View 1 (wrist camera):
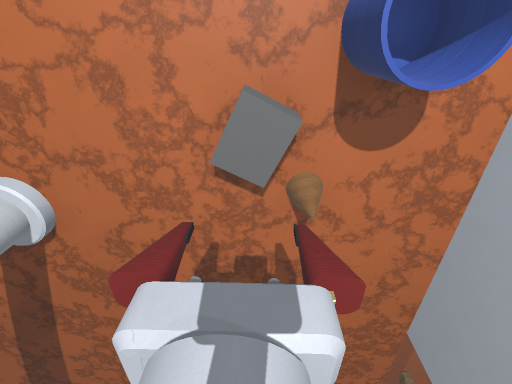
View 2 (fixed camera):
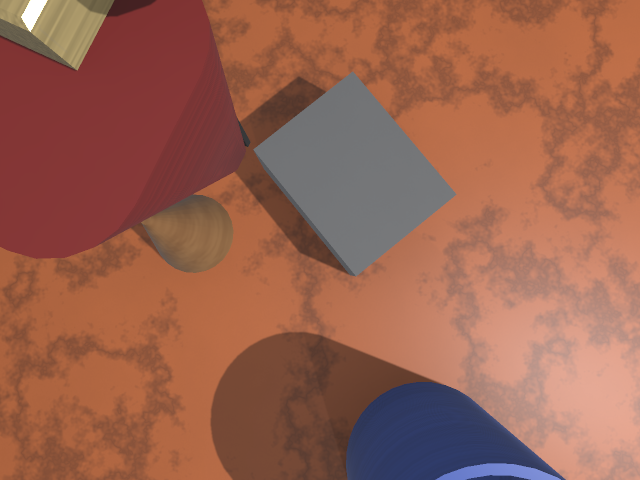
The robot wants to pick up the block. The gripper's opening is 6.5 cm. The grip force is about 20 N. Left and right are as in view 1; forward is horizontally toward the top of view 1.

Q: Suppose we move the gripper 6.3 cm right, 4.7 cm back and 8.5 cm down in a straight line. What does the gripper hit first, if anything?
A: Nothing
